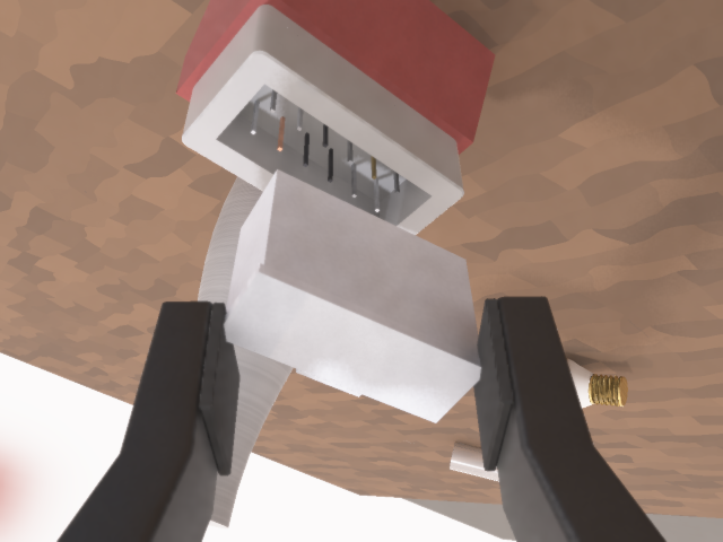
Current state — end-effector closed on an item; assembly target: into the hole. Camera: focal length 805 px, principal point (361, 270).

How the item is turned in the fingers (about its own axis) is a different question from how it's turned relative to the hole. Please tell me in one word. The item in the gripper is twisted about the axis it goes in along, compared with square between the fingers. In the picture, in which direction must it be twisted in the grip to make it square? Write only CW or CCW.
CCW

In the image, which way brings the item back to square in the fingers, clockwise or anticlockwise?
anticlockwise

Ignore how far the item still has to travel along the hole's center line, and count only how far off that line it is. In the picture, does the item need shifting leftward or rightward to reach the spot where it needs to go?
It needs shifting leftward.

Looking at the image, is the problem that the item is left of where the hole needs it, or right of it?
It's right of it.

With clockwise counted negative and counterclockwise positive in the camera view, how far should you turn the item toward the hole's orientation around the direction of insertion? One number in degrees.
-10°

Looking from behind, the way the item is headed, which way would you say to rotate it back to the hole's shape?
Clockwise.

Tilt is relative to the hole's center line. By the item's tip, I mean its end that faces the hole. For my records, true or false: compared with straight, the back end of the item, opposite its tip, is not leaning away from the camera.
True

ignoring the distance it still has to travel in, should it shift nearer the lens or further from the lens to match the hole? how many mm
nearer the lens, 7 mm

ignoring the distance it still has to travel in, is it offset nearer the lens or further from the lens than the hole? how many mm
further from the lens, 7 mm
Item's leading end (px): (355, 243)
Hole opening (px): (327, 168)
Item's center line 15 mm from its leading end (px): (355, 297)
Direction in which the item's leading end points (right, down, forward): [0.00, -0.64, 0.77]
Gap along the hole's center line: 13 mm
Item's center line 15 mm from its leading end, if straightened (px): (355, 305)
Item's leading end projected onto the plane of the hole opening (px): (354, 195)
